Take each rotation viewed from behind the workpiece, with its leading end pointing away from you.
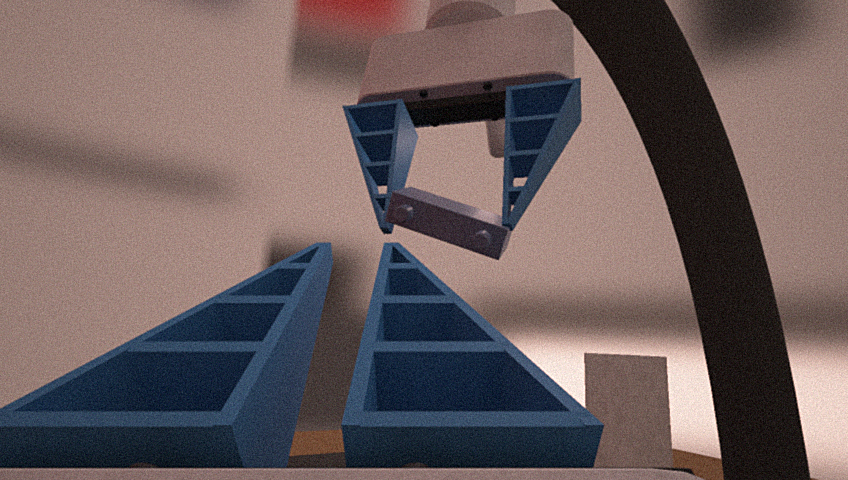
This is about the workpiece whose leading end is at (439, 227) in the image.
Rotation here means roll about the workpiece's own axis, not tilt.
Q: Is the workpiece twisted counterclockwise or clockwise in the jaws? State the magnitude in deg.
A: Counterclockwise, 20°
